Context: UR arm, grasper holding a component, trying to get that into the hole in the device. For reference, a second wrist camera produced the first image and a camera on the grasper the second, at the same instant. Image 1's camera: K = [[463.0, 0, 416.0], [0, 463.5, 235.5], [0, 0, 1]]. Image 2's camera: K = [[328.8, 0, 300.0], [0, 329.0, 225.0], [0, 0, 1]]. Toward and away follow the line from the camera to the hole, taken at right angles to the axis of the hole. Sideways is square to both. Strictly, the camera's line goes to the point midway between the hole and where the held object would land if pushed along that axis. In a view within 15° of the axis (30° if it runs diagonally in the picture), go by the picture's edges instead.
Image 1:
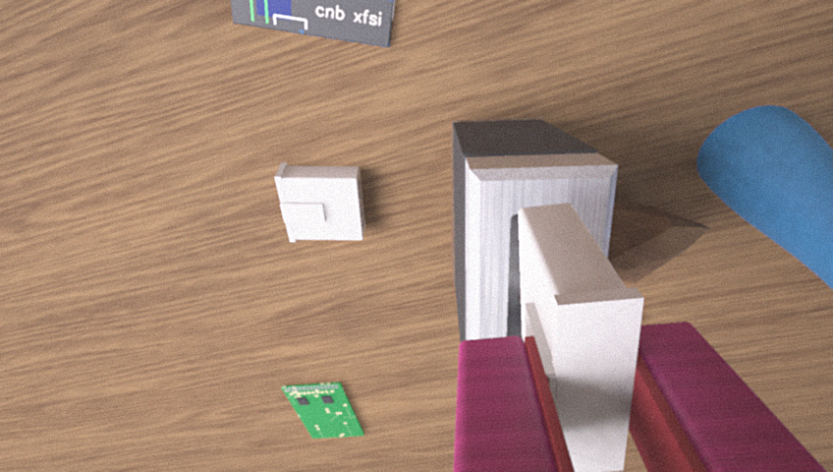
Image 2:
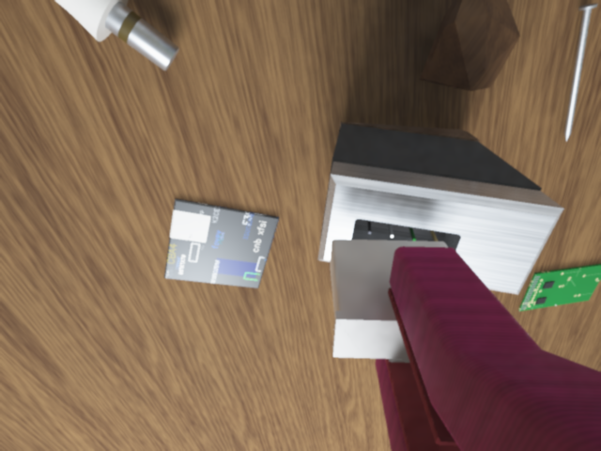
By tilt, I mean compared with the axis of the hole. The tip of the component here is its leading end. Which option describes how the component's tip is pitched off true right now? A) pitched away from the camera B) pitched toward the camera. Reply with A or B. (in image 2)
B

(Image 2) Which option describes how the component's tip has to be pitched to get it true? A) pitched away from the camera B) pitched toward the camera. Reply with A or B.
A

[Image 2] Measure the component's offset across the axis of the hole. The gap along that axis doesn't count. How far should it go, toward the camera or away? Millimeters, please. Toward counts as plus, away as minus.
-2.3 mm

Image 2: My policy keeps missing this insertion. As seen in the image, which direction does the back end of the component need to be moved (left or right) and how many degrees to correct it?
Left, 7 degrees

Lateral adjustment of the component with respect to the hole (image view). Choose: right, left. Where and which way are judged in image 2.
Right

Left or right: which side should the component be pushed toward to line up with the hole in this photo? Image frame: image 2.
right

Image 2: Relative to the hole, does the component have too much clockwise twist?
No.

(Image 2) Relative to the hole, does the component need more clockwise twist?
Yes.
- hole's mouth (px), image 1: (531,280)
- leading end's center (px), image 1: (545,275)
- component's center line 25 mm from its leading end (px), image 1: (588,384)
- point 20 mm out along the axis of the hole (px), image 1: (556,337)
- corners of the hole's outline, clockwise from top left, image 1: (510,214), (559,212), (550,340), (506,341)
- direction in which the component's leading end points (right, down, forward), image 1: [0.03, -0.47, 0.88]
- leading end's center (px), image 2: (385,254)
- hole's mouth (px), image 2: (403,241)
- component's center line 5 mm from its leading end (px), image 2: (390,266)
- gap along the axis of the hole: 9.0 mm
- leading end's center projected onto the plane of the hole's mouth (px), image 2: (383,236)
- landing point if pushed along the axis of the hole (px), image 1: (534,255)

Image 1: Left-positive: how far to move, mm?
2.6 mm

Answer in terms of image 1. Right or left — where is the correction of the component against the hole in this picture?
Left
